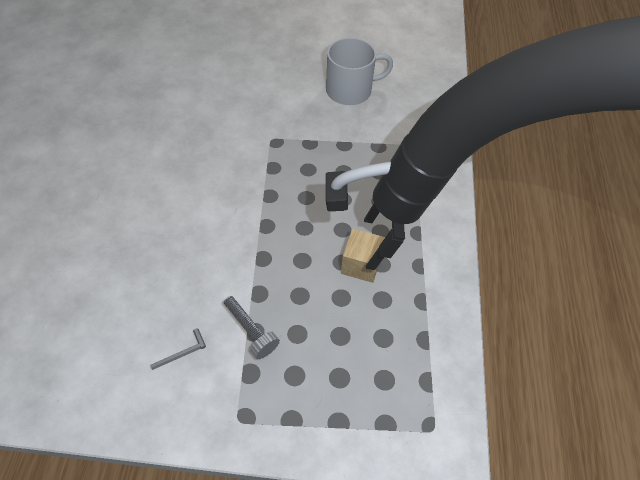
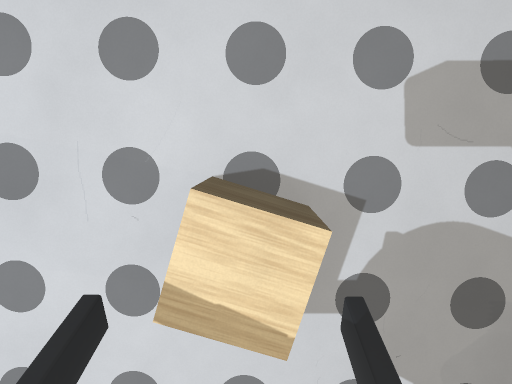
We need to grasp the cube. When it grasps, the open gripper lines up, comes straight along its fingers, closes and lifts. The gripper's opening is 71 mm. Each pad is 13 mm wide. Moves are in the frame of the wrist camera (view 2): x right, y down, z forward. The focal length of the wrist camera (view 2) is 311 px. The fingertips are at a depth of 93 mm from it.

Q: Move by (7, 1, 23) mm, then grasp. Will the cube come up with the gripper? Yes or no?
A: Yes

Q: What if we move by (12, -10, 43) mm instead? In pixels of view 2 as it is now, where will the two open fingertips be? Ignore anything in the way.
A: (181, 250) and (343, 251)

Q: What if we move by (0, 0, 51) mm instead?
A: (158, 269) and (311, 270)

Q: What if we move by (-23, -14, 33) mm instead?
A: (88, 244) and (262, 245)

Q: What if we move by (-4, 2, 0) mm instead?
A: (92, 319) and (328, 321)
